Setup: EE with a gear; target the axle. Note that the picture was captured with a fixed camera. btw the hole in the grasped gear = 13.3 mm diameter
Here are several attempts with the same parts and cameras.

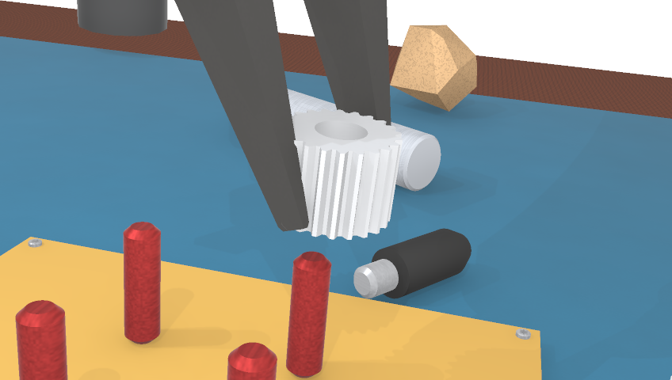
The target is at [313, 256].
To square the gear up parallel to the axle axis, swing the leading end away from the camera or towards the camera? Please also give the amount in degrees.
Towards, 5 deg
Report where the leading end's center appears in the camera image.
[331, 211]
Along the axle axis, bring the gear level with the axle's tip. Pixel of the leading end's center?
[326, 259]

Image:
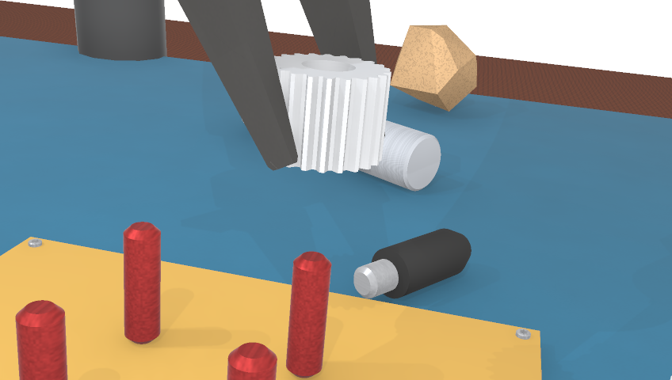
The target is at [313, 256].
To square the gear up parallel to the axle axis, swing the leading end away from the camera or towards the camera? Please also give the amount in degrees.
0 deg
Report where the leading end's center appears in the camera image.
[321, 153]
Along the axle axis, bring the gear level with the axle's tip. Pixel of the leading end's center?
[313, 256]

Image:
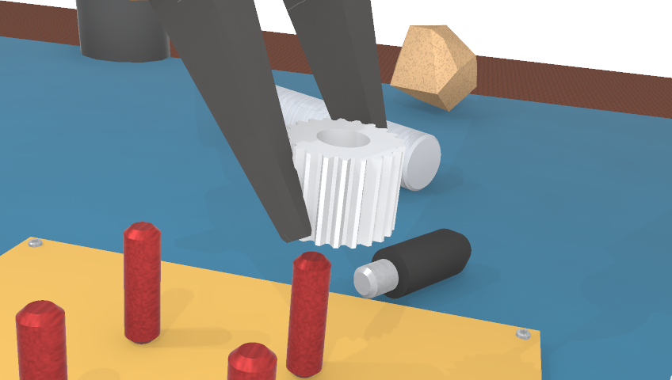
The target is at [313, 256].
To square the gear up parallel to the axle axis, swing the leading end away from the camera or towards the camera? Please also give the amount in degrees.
Towards, 3 deg
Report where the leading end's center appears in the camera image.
[334, 220]
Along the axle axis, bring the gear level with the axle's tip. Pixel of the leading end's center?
[330, 264]

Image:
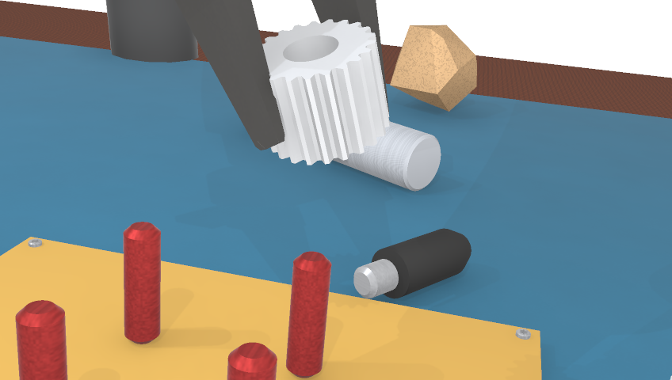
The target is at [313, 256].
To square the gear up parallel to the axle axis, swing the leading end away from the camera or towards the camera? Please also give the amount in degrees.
Towards, 16 deg
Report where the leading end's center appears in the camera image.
[328, 129]
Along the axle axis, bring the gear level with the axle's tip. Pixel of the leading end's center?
[318, 258]

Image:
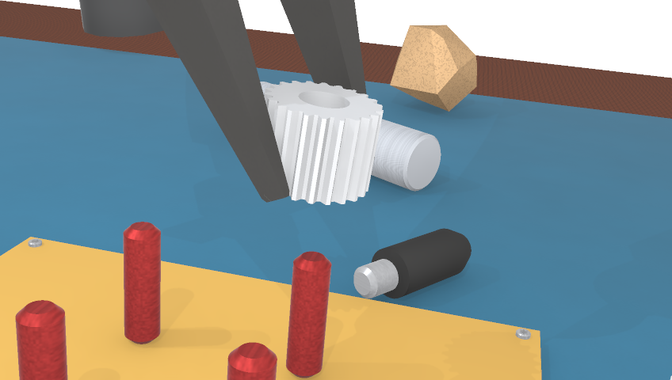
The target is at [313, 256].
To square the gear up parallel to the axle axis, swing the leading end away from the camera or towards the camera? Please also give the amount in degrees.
Towards, 4 deg
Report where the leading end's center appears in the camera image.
[311, 179]
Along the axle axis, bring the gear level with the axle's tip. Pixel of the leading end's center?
[306, 244]

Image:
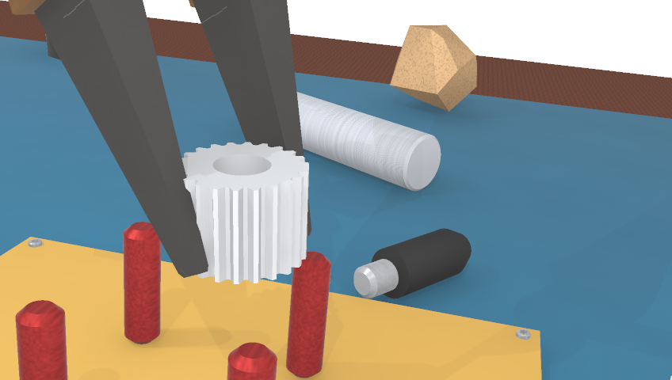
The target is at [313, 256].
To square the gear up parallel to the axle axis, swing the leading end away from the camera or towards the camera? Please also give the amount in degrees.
Towards, 3 deg
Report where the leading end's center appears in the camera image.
[242, 251]
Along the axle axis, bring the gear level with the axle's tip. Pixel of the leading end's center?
[241, 283]

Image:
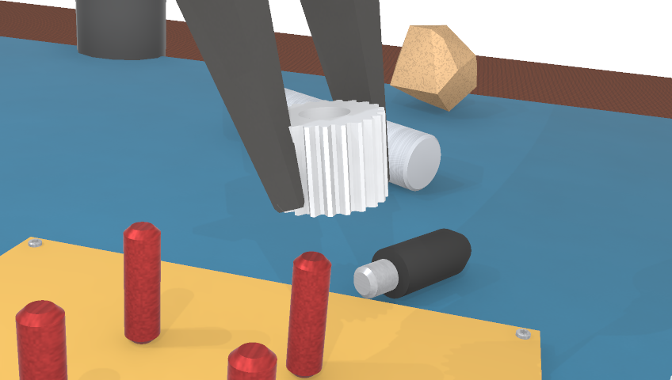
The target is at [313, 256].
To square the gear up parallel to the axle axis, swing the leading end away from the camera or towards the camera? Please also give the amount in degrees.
Away, 2 deg
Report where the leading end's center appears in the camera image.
[329, 196]
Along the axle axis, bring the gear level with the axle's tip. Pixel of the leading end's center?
[324, 253]
